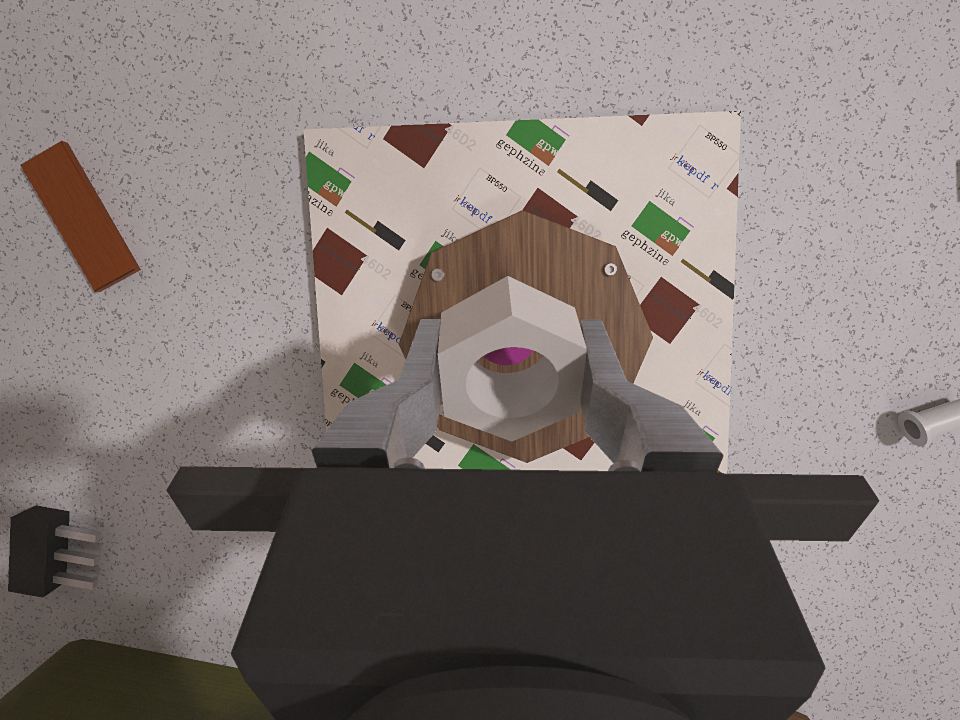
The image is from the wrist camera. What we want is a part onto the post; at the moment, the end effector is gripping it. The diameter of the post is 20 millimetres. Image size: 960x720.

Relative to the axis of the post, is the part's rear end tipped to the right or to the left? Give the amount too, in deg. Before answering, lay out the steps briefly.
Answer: Leading end at (508, 340)
10 mm back along its center line: (510, 365)
If it were straight, that would be at (508, 345)
The difference has a component of 1.7 px to the right
At about 4.27 px/mm, that's 1.7 / 4.27 = 0.4 mm
Its rear end leans asin(0.4 / 10) = 2° that way, so its leading end points to the left
Answer: Right, 2 degrees

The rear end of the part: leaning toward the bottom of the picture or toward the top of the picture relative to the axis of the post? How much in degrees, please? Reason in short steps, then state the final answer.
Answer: Leading end at (508, 340)
10 mm back along its center line: (510, 365)
If it were straight, that would be at (508, 345)
The difference has a component of 20.6 px toward the bottom of the picture
At about 4.23 px/mm, that's 20.6 / 4.23 = 4.9 mm
Its rear end leans asin(4.9 / 10) = 29° that way, so its leading end points toward the top of the picture
Answer: Down, 29 degrees
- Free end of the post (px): (505, 332)
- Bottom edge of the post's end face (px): (505, 363)
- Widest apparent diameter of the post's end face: 63 px
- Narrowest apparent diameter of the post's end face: 62 px
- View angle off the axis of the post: 5 degrees
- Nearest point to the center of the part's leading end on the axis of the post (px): (507, 340)
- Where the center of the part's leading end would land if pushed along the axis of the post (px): (506, 333)
